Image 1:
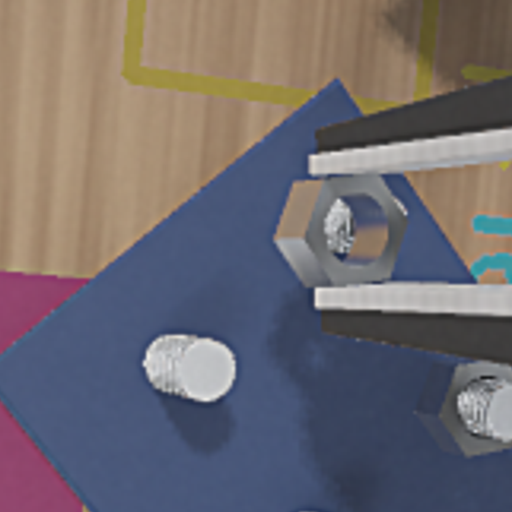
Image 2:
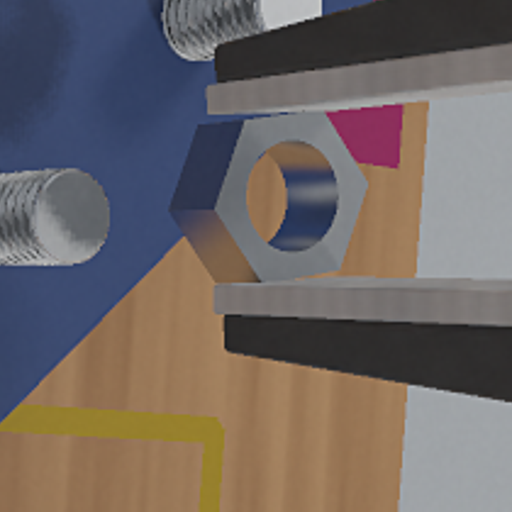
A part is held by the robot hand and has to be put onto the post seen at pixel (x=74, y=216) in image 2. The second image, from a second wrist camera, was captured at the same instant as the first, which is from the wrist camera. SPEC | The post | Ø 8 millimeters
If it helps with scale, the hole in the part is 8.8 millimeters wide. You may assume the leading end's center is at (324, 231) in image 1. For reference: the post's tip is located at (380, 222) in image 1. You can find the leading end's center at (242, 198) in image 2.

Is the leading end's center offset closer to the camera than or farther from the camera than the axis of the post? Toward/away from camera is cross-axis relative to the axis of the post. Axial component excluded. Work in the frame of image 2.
farther
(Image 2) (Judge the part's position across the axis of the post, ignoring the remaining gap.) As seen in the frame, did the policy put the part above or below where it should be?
Above
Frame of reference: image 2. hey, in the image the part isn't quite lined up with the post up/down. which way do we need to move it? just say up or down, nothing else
down
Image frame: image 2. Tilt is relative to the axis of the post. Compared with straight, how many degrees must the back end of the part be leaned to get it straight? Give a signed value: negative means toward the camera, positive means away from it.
+7.1°
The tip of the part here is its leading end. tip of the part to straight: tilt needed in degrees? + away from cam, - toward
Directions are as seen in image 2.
-7.1°
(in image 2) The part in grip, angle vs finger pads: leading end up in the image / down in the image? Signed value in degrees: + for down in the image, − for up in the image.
-0.2
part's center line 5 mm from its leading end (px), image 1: (348, 230)
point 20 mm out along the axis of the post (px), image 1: (465, 217)
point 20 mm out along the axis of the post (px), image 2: (241, 209)
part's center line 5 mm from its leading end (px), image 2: (279, 196)
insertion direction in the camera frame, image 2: [-0.53, -0.05, 0.85]
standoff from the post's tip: 0.007 m
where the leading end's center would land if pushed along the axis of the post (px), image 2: (183, 201)
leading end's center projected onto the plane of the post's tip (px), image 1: (298, 232)
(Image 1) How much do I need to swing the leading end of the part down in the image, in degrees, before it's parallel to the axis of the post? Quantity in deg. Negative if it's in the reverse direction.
-0.1
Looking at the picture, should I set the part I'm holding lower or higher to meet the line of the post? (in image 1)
higher
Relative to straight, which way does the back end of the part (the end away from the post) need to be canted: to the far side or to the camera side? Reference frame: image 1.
Camera side
